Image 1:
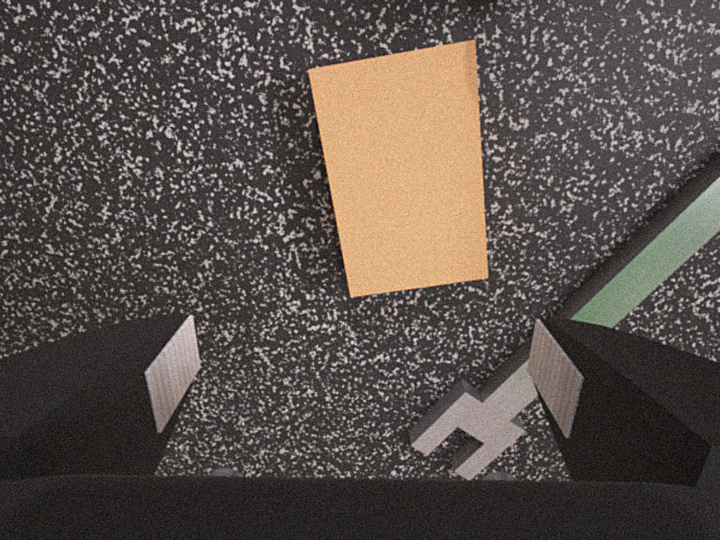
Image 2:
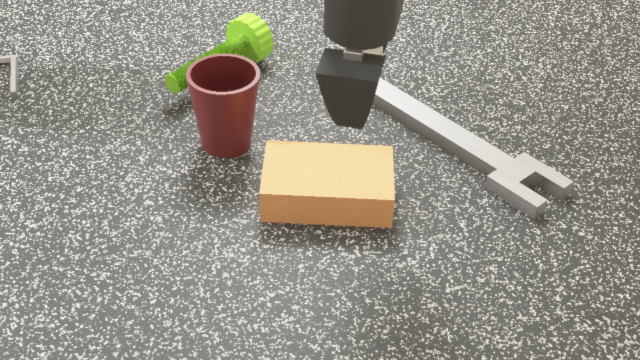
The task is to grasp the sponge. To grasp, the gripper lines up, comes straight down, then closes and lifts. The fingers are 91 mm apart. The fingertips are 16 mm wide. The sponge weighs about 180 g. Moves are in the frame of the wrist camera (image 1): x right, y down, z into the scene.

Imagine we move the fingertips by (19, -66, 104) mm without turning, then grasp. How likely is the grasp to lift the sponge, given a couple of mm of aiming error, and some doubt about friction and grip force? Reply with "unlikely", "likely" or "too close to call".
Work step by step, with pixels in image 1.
Open fingertips: (310, 178) and (489, 180)
Their height above the table: 6 mm
Way in: clear.
The fingers overlap it by 24 mm from their tips.
Width at the pads: 72 mm
Once gripped, the pads press on it about 10° from head-on.
Weight: about 180 g
Center of mass: (403, 176), 3 mm horizontally from the middle of where it's gripped
The pads can hold that.
Answer: likely

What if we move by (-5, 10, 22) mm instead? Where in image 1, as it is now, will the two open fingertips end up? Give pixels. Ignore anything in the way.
(208, 360) and (489, 363)

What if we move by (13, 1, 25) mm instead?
(264, 331) and (539, 335)

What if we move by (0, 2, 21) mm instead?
(221, 337) and (505, 341)

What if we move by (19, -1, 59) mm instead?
(298, 315) and (521, 317)

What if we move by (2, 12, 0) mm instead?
(204, 385) and (538, 389)

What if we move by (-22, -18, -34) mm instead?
(22, 276) and (487, 281)

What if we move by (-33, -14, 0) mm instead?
(75, 290) and (409, 294)
